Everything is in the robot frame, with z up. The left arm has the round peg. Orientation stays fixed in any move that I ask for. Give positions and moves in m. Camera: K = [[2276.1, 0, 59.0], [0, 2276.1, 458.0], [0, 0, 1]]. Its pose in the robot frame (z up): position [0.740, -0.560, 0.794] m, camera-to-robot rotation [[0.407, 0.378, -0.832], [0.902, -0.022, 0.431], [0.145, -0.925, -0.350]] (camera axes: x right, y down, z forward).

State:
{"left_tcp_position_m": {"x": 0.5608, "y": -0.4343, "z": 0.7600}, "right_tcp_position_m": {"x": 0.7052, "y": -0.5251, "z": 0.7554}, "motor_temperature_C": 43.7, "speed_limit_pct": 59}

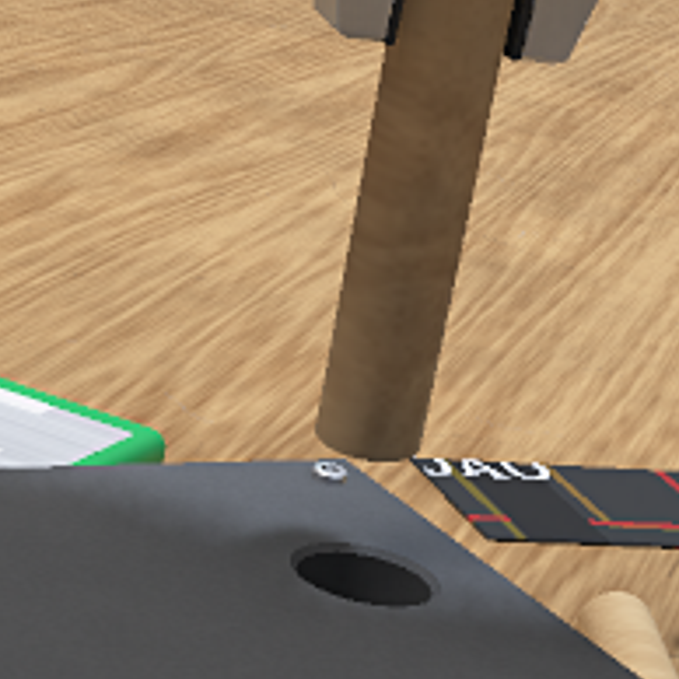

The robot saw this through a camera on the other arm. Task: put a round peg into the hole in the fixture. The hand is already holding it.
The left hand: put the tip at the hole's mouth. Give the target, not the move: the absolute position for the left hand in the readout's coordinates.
{"x": 0.5685, "y": -0.4367, "z": 0.7484}
